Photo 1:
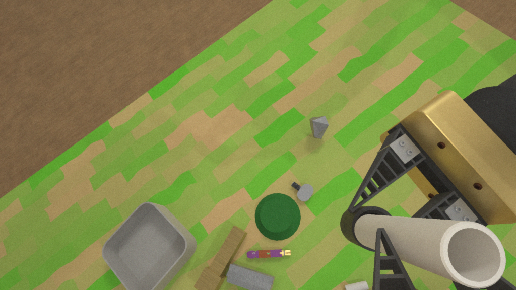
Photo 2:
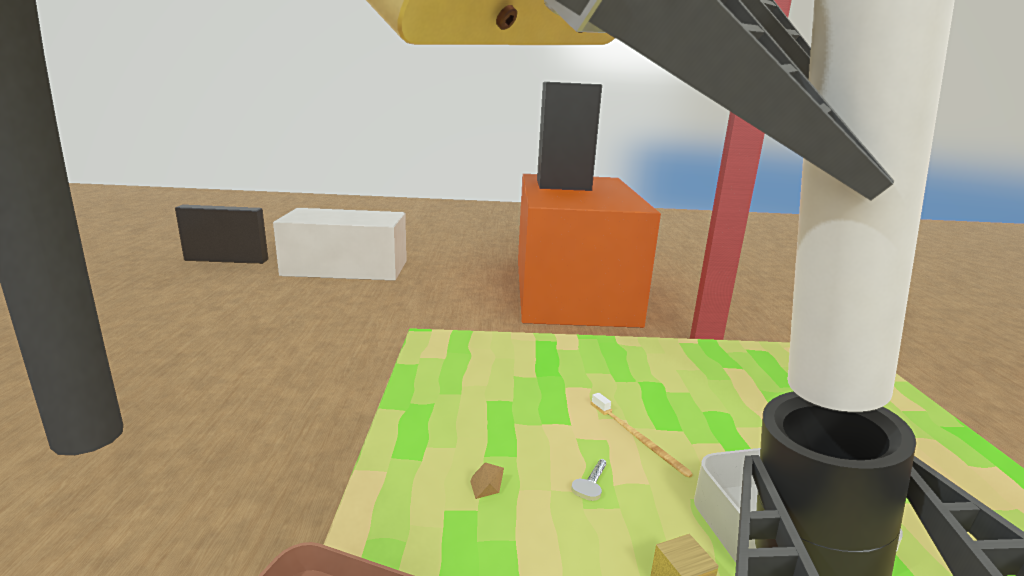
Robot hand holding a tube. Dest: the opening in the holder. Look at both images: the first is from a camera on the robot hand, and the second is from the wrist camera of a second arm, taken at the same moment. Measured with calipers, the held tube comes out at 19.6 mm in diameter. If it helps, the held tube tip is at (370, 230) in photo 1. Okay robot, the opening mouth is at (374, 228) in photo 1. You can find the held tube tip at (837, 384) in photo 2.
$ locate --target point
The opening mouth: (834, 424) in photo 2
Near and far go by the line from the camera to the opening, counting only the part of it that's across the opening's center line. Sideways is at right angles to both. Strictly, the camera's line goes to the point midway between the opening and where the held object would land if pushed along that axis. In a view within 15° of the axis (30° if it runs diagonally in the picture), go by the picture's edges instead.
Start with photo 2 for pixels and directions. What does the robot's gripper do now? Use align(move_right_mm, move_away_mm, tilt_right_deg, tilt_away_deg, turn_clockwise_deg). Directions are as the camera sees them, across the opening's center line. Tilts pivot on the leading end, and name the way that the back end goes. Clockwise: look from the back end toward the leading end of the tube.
align(0.3, -4.8, 0, 2, 0)

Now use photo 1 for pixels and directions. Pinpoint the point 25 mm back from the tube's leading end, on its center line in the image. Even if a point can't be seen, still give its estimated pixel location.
(387, 234)

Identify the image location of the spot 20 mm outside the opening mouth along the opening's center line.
(386, 231)

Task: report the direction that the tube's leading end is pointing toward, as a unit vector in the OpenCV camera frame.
[0.04, 0.22, 0.97]

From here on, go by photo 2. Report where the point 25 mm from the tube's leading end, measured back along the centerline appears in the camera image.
(849, 278)

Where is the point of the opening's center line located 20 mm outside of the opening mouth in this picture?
(845, 341)

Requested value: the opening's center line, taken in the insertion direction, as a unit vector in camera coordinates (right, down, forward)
[0.11, 0.93, 0.35]

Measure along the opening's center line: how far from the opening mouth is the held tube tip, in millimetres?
7.1 mm

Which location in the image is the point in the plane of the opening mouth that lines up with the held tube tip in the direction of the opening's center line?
(834, 412)

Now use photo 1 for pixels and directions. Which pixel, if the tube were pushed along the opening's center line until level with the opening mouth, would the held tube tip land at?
(366, 229)

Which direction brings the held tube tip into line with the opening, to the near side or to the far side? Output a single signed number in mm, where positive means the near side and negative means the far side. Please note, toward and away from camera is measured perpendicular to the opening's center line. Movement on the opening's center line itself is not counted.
-4.5

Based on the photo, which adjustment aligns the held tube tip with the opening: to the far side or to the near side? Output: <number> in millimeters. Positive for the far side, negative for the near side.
4.5
